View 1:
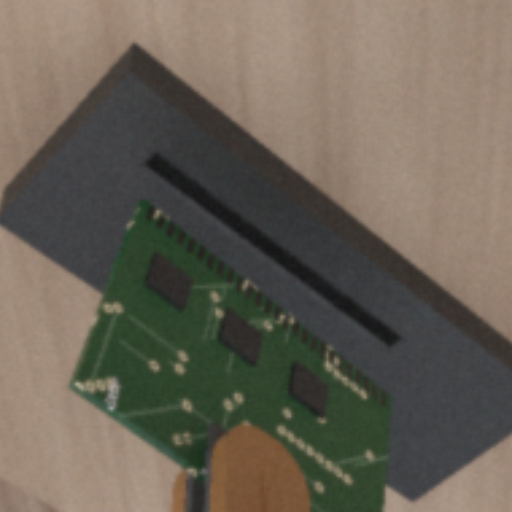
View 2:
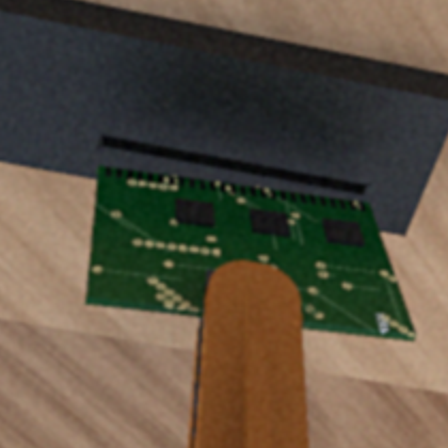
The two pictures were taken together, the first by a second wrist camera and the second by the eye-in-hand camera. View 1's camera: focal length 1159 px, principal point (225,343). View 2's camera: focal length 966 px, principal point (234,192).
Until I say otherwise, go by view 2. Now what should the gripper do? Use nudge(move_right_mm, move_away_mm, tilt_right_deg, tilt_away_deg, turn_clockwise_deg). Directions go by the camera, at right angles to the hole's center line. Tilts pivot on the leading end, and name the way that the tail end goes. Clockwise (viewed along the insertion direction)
nudge(-0.4, 2.6, -6, 7, 0)

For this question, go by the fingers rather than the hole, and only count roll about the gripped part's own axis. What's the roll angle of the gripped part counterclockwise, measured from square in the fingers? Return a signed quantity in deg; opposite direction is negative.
0

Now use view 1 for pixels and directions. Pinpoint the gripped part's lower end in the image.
(271,304)

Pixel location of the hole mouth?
(280,259)

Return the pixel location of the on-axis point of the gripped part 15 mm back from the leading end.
(258,367)

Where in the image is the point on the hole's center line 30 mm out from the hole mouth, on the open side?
(286,378)

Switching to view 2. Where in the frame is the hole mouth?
(235,167)

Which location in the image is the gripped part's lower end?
(236,187)

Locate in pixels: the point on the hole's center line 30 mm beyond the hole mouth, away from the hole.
(229,267)

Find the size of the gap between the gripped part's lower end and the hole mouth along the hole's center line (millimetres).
9.6

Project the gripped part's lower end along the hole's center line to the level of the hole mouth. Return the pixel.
(237,157)

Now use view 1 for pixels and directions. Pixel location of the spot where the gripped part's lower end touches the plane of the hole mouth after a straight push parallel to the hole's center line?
(269,268)
